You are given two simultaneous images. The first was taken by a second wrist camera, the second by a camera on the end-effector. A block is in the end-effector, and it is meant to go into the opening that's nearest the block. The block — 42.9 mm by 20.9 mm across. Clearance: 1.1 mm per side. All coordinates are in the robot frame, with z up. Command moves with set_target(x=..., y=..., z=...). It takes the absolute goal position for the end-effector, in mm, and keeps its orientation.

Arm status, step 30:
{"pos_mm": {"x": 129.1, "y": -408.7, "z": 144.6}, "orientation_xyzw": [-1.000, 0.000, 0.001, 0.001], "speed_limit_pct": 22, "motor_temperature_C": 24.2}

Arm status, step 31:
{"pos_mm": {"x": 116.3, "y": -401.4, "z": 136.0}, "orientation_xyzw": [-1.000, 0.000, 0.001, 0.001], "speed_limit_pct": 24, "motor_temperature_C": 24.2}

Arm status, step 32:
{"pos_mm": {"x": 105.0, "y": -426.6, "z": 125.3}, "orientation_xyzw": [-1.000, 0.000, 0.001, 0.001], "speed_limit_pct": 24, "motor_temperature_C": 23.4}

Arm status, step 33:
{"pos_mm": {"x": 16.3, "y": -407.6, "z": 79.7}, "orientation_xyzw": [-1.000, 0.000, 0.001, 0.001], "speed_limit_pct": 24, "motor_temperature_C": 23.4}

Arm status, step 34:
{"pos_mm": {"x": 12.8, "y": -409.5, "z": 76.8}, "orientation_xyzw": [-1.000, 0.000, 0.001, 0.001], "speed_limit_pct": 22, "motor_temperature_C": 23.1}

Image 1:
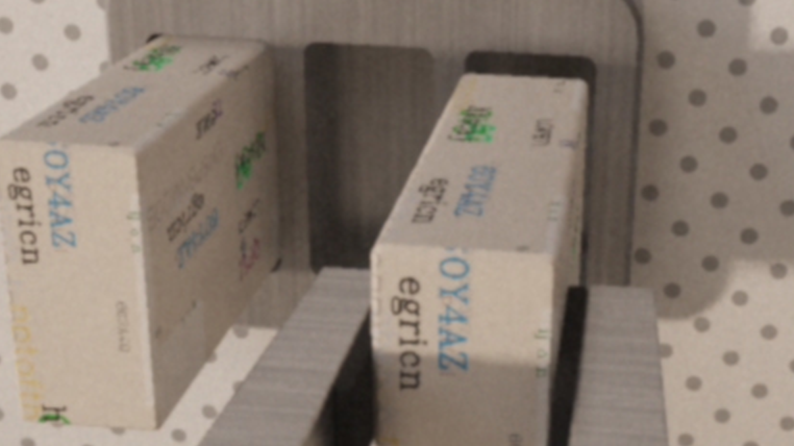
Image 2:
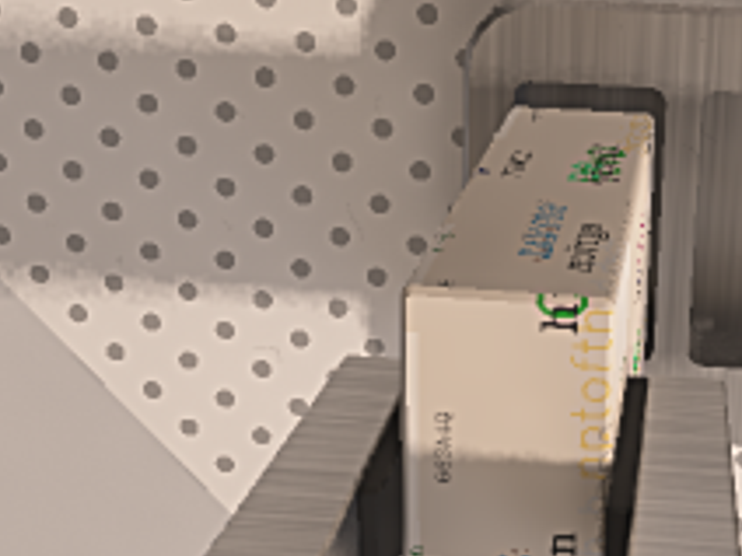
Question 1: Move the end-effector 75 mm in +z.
set_target(x=12.8, y=-409.5, z=151.8)
